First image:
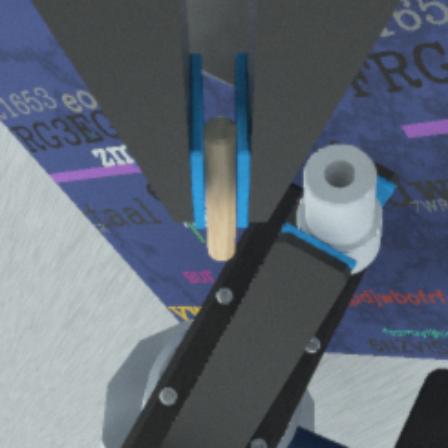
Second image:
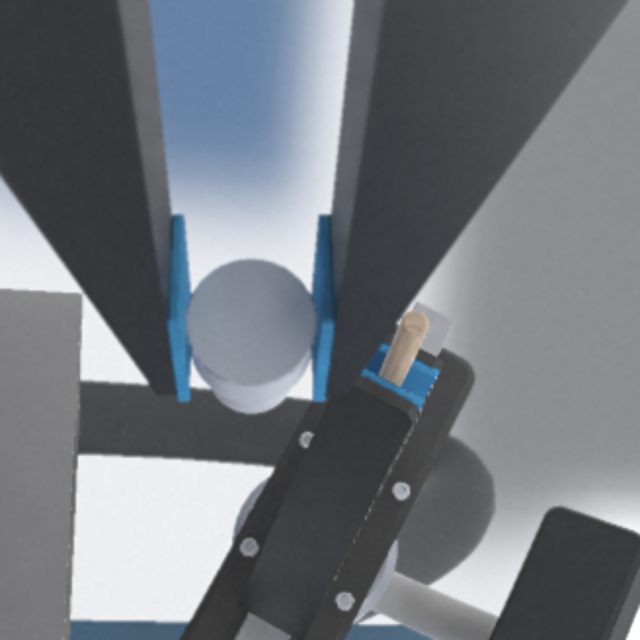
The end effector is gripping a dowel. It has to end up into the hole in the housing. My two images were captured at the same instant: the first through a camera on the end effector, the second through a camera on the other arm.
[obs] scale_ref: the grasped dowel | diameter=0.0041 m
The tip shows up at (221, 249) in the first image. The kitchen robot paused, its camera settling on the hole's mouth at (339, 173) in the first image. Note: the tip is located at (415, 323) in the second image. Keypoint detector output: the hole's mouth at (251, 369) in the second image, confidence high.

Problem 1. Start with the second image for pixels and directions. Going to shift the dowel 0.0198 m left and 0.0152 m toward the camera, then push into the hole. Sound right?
No. Swing the dowel's tail end 5° away from the camera, pivoting on its tip. Then make that move, and push it straight in.
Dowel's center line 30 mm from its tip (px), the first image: (220, 151)
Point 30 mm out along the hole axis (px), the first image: (341, 65)
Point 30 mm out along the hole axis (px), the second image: (251, 412)
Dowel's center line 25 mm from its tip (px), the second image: (391, 377)
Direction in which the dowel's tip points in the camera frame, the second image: [0.02, -0.31, -0.95]
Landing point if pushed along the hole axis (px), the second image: (423, 307)
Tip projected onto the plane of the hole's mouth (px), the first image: (226, 271)
